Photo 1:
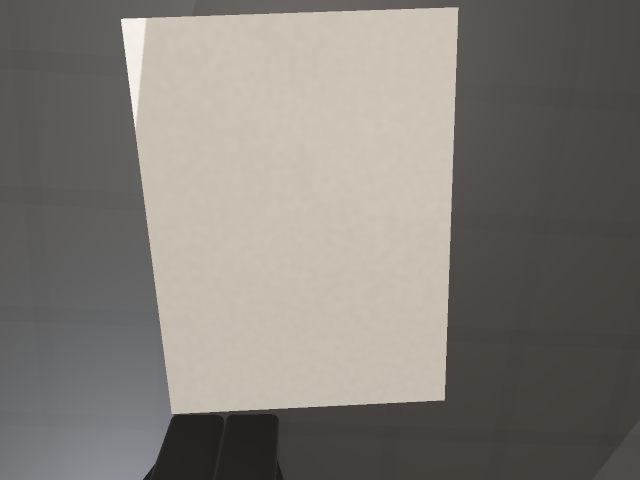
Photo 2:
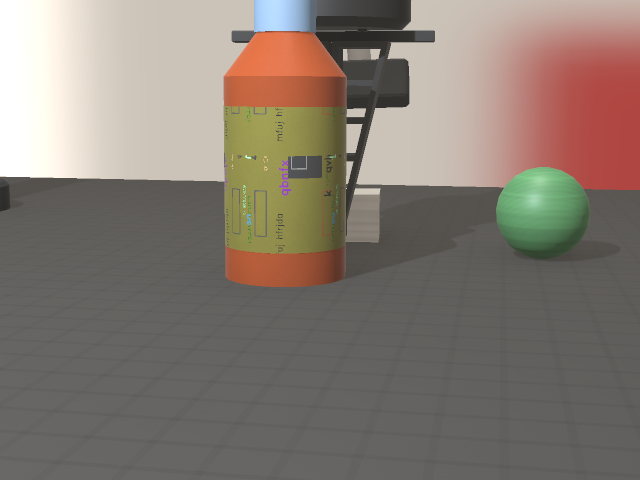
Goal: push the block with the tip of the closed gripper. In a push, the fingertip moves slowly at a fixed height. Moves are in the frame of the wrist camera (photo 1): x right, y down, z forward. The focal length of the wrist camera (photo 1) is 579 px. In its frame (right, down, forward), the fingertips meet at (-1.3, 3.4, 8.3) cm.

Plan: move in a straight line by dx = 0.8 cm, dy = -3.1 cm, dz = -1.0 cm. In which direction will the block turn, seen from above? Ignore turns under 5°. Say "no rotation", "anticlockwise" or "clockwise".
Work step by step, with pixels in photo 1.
The push goes from (227, 473) to (282, 257).
In photo 1, it goes mostly up.
The center of mass is at (300, 195). Projected to the push's height, it's at (300, 180).
The push's line passes through the center of mass.
Pushing up, through the center of mass, slides it with almost no turn.
Answer: no rotation
